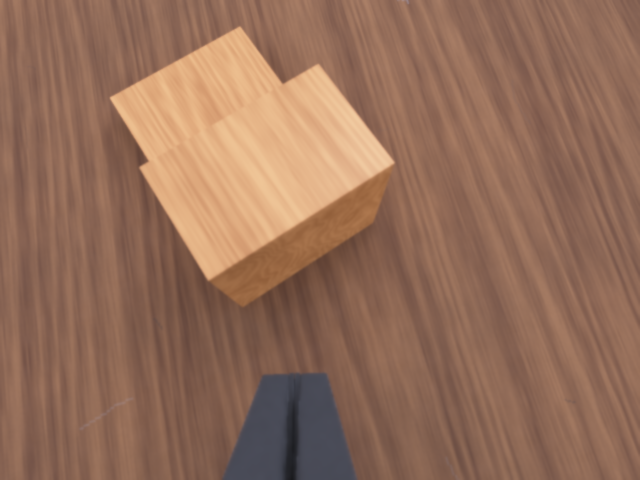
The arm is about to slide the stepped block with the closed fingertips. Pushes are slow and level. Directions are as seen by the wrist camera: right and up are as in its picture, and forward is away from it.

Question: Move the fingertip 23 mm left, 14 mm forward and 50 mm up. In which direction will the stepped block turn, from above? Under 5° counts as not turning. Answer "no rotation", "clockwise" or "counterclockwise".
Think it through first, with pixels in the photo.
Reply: The push goes from (296, 388) to (213, 184).
In the photo, it goes mostly up.
The center of mass is at (258, 177). Projected to the push's height, it's at (248, 147).
The push's line passes left of the center of mass.
Pushing up, left of the center of mass, turns it clockwise.
Answer: clockwise

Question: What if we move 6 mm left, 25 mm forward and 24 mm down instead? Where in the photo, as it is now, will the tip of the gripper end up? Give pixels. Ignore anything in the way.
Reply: (280, 443)

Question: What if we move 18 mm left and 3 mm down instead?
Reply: (221, 402)
